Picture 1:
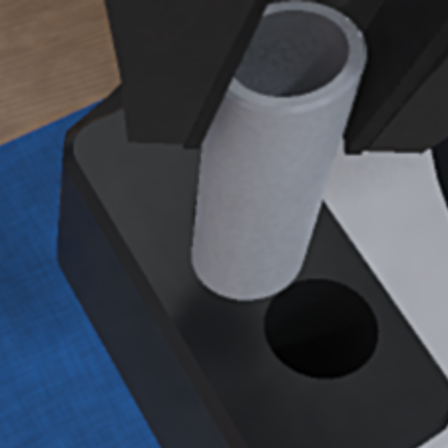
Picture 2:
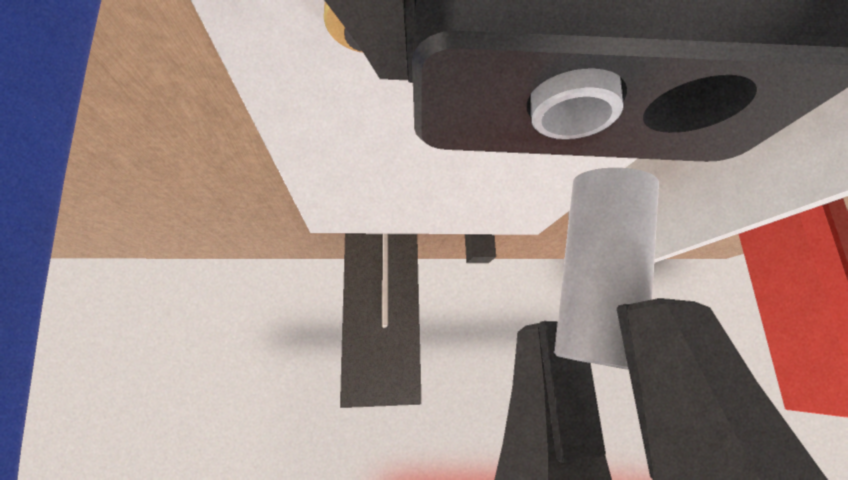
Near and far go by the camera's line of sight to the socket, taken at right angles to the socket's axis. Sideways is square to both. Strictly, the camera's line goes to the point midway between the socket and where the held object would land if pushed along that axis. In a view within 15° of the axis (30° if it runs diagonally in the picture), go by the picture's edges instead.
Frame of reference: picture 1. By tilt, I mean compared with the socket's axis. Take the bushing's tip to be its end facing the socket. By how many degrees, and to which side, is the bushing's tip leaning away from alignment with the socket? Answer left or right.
9 degrees, right
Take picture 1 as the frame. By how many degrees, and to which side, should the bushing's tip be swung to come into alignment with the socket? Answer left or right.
9 degrees, left
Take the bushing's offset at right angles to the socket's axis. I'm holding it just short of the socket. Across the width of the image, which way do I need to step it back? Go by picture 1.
To the right.
